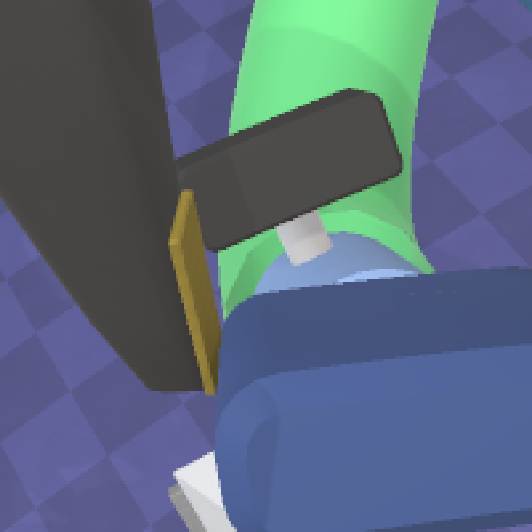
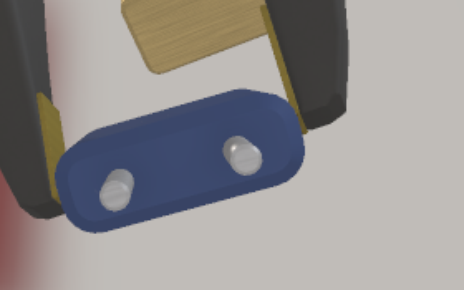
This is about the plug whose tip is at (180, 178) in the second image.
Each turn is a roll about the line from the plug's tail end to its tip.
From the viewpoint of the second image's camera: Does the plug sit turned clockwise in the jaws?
yes

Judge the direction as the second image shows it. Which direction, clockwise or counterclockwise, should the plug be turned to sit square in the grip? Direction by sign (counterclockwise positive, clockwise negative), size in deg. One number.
+4.5

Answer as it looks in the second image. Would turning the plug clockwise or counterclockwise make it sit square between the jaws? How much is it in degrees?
counterclockwise, 4.5 degrees

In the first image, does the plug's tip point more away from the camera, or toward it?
away

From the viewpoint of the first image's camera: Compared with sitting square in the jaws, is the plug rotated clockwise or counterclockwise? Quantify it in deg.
counterclockwise, 4.5 degrees
